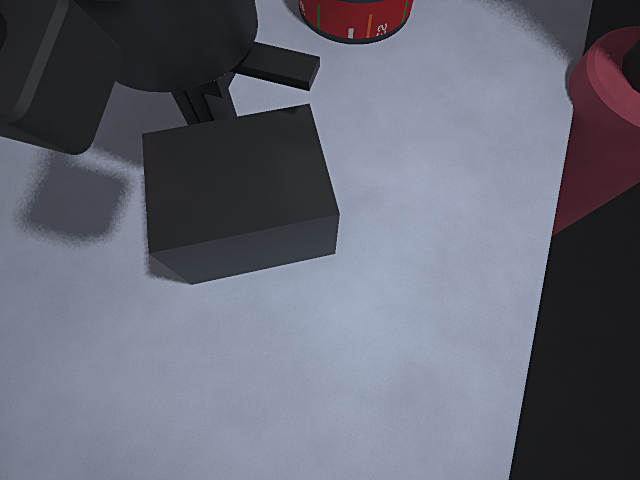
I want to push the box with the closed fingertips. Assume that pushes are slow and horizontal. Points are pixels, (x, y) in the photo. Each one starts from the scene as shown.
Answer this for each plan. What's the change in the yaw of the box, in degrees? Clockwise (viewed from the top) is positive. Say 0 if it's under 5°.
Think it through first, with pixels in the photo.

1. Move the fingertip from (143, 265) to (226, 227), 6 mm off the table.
Center of mass: (247, 199)
The line of the push goes through the center of mass.
That leaves almost no lever to turn it.
Answer: 0

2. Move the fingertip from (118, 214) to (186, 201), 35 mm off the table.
Center of mass: (247, 199)
The line of the push goes through the center of mass.
That leaves almost no lever to turn it.
Answer: 0

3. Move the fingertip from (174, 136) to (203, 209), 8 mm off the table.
Center of mass: (247, 199)
Looking along the push, its line passes 24 mm right of the center of mass.
Pushing on the right turns it counterclockwise.
Answer: -30

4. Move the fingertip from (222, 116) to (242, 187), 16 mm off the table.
Center of mass: (247, 199)
Looking along the push, its line passes 1 mm right of the center of mass.
That leaves almost no lever to turn it.
Answer: 0
